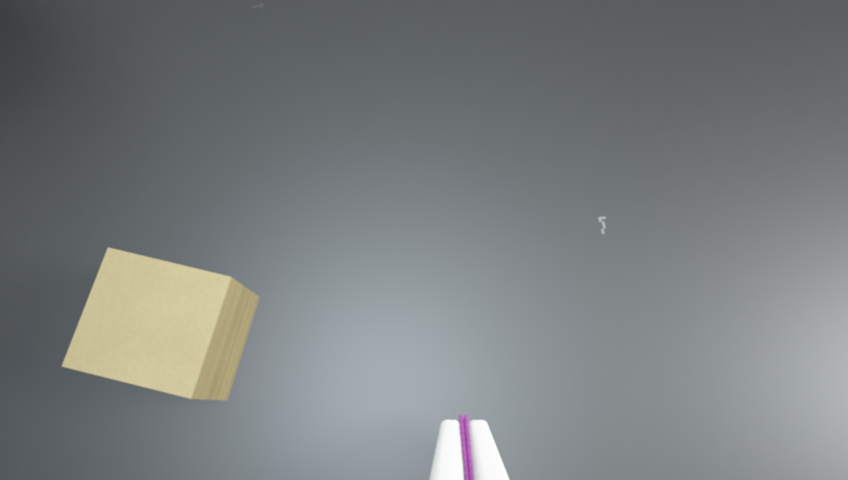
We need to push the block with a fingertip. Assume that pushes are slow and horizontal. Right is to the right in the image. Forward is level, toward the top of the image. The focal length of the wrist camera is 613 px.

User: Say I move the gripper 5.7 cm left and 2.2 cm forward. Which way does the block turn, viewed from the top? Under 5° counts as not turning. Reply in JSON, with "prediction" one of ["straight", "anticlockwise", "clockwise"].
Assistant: {"prediction": "straight"}

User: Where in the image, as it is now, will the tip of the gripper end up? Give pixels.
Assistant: (210, 342)

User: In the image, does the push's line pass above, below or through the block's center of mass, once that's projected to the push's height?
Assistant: Through it
